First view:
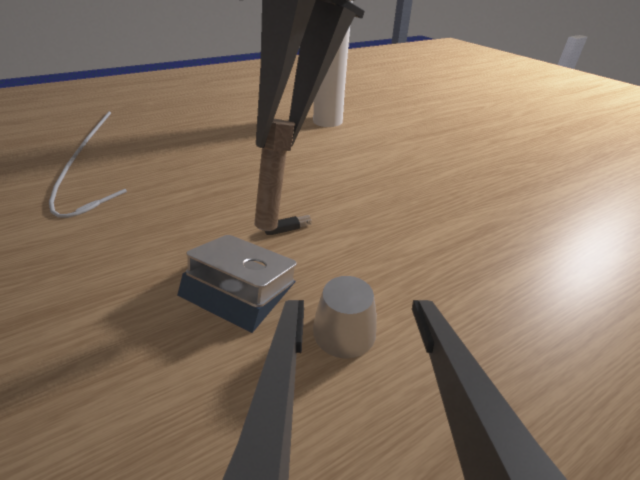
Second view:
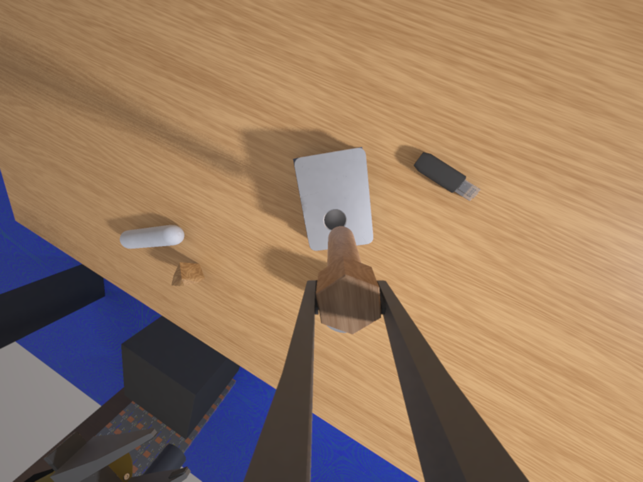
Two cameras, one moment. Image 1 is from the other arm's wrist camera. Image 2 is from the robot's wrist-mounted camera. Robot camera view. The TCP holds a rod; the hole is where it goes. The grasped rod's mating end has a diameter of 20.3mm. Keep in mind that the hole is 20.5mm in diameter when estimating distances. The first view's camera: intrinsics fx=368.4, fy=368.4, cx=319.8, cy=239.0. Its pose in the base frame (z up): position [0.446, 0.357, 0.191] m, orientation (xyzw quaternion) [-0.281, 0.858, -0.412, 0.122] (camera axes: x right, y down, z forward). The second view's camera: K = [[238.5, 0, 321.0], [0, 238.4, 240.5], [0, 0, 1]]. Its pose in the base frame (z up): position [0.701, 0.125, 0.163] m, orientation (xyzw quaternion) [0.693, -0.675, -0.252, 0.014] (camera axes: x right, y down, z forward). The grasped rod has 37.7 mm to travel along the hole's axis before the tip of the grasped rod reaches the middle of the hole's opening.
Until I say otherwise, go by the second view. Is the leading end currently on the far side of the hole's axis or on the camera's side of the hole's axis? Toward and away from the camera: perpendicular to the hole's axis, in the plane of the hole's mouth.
Far side

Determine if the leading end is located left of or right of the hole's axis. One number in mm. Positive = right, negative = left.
4

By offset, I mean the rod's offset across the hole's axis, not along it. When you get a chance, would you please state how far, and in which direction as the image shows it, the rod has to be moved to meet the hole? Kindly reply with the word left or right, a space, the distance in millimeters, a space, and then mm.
left 4 mm
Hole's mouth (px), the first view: (254, 264)
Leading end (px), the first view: (265, 227)
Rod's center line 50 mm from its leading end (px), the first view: (271, 172)
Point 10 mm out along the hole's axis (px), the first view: (255, 254)
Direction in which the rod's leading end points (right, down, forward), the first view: [-0.16, 0.90, 0.40]
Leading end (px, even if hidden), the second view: (340, 237)
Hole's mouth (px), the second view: (335, 220)
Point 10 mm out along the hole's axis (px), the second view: (335, 223)
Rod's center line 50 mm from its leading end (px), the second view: (344, 265)
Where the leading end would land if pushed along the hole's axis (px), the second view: (339, 224)
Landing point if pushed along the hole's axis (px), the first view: (261, 264)

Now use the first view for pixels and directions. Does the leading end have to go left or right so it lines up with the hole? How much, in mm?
Left, 6 mm

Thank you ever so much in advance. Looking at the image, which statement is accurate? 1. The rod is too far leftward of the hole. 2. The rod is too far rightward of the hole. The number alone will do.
2
